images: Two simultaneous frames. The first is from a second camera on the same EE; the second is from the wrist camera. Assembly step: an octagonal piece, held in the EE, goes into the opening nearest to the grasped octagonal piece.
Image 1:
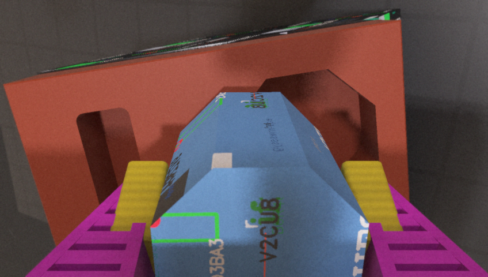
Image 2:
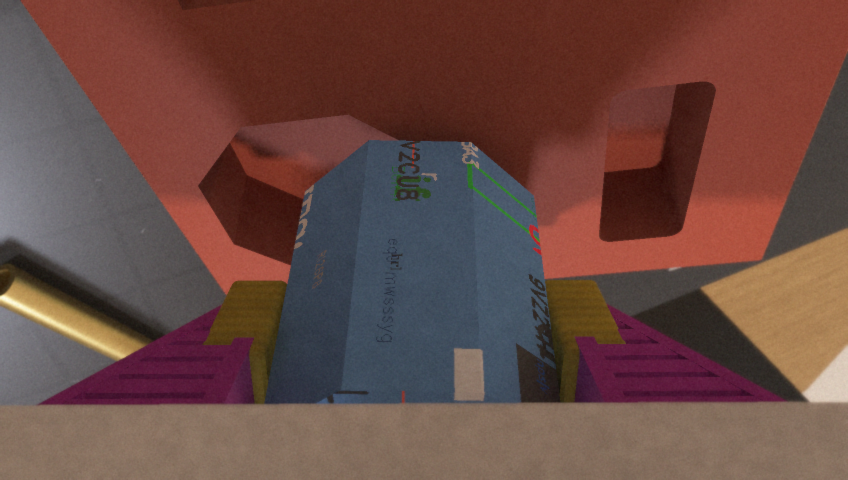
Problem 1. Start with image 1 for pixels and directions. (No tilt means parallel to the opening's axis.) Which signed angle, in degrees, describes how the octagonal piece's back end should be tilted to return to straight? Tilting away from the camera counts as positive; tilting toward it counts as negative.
-6°
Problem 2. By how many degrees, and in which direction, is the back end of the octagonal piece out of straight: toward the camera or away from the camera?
6°, away from the camera
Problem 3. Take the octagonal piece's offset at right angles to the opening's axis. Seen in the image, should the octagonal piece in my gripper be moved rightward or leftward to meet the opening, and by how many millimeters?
Rightward, 16 mm
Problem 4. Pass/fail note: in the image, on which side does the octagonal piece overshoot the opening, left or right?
Left
